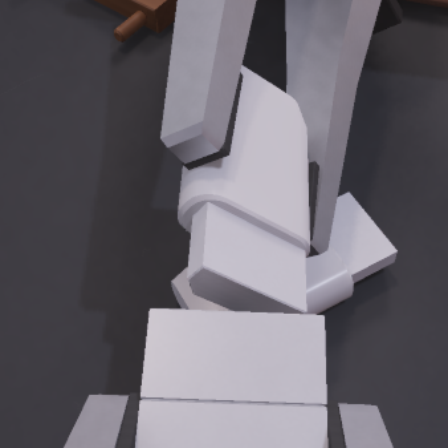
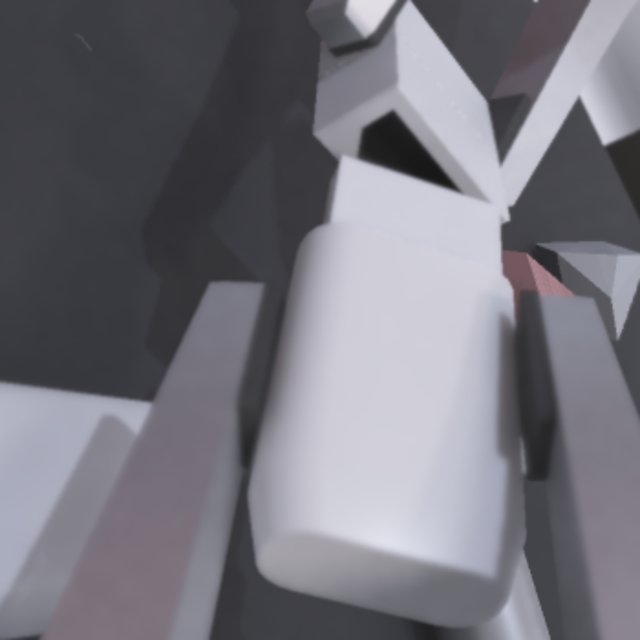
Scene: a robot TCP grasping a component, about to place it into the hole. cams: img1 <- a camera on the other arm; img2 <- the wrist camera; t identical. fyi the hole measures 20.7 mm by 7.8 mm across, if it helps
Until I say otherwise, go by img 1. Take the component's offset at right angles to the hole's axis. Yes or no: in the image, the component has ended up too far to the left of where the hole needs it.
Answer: No
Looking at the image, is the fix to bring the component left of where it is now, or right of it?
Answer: The fix is to bring it left.
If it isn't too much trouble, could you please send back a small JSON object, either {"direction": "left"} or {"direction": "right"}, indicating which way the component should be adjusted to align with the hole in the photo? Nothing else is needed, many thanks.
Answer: {"direction": "left"}
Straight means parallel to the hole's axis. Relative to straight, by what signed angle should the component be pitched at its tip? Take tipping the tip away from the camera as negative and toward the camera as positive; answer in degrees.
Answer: -6°
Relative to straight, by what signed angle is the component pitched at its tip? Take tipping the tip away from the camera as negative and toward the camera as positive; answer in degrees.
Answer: +6°
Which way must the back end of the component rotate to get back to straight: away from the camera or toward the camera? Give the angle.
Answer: Toward the camera, 6°
